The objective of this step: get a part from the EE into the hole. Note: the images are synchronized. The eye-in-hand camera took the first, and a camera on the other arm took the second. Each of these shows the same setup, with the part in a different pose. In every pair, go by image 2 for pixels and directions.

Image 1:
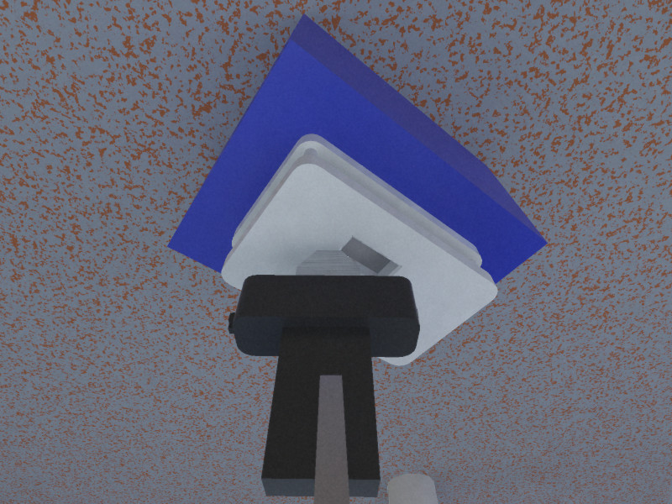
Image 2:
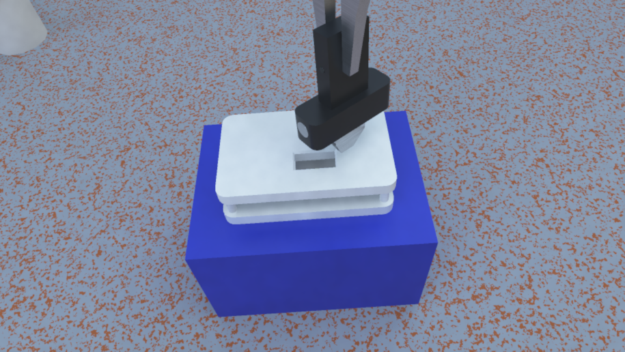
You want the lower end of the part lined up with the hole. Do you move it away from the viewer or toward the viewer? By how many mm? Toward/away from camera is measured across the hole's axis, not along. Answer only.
Toward, 1.6 mm
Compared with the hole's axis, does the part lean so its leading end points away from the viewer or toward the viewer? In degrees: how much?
Toward, 4 degrees
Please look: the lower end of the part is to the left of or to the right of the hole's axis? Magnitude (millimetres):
Right, 16.9 mm

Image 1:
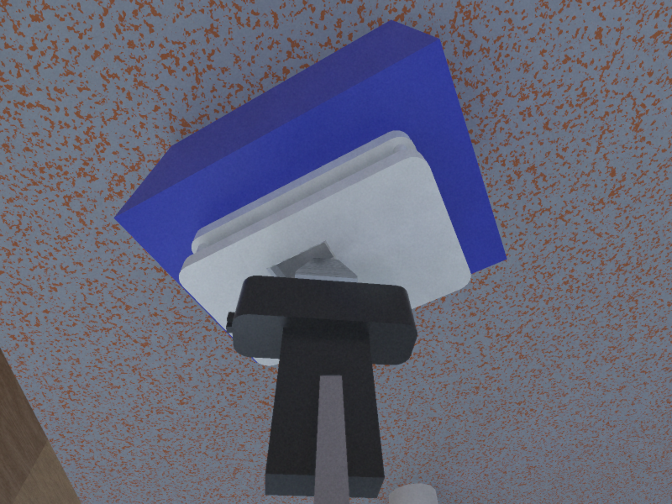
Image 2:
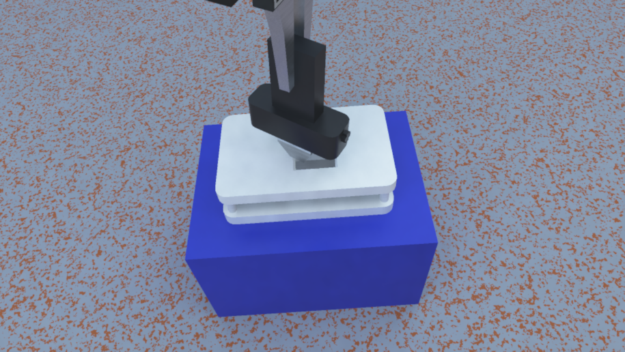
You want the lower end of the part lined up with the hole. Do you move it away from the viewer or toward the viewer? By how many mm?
0.0 mm
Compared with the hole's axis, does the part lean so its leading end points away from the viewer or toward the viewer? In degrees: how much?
0 degrees
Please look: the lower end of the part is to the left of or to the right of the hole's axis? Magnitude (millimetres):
Left, 8.6 mm

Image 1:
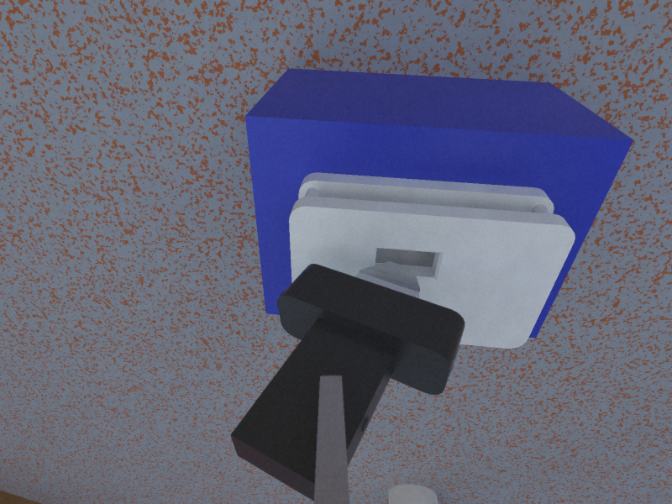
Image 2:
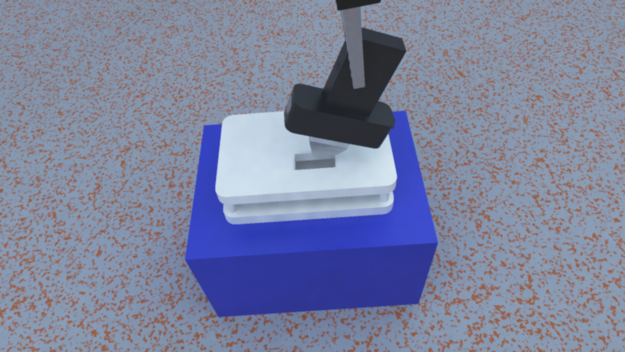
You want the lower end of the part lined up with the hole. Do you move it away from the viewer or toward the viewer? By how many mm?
Away, 4.7 mm
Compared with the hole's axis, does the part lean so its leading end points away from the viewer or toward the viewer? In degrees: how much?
Toward, 2 degrees
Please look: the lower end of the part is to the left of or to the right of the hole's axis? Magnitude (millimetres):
Right, 2.9 mm

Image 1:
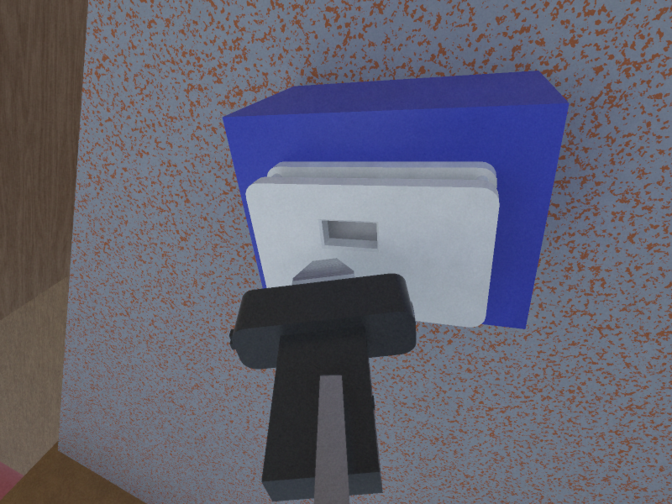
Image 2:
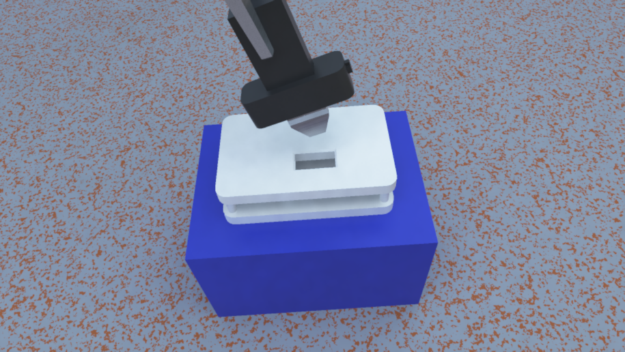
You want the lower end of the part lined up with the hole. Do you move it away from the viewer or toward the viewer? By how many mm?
Away, 0.2 mm
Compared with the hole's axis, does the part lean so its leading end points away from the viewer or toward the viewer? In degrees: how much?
Toward, 6 degrees
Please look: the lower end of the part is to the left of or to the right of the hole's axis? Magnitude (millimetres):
Right, 2.6 mm

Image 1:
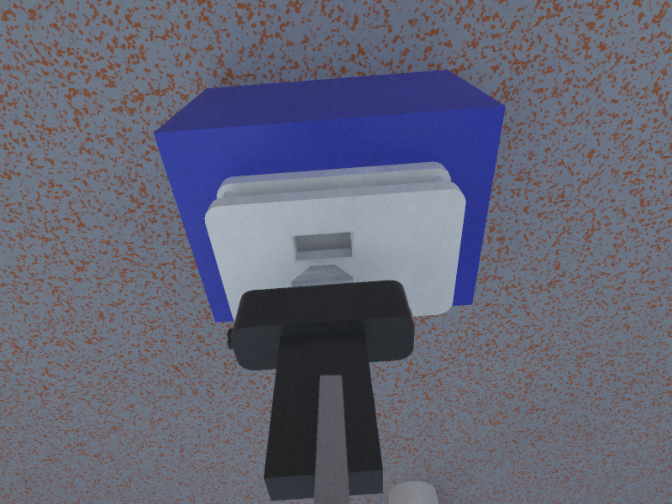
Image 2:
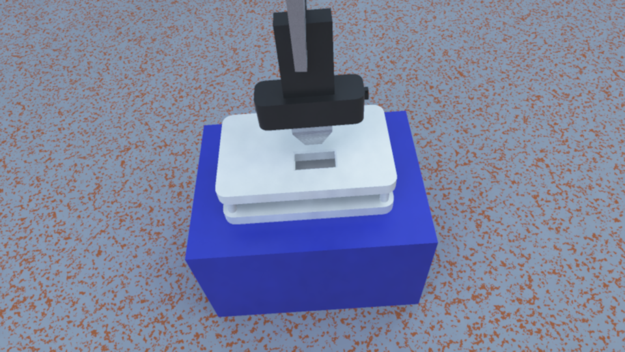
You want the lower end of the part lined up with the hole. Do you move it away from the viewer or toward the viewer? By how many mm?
Away, 0.8 mm
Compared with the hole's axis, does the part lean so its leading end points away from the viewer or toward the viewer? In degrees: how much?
0 degrees

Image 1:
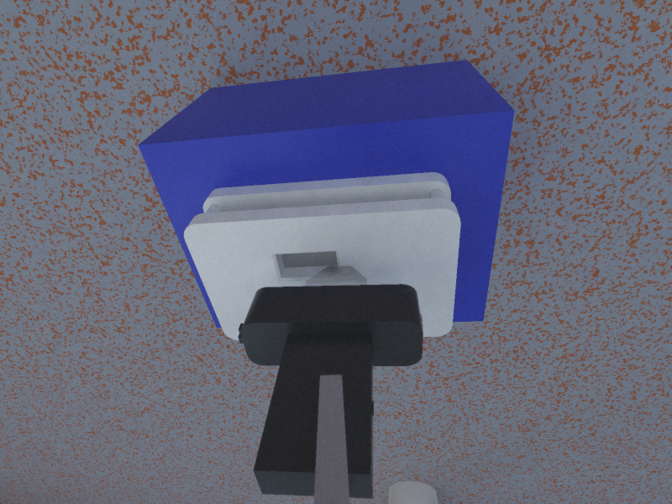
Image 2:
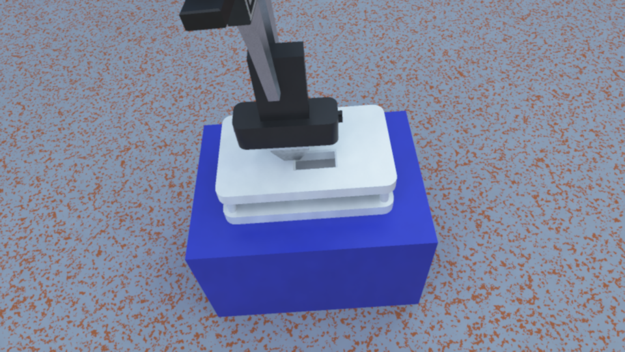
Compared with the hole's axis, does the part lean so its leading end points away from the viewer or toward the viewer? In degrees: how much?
Away, 3 degrees
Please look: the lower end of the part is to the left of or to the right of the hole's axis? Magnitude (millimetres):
Left, 12.4 mm
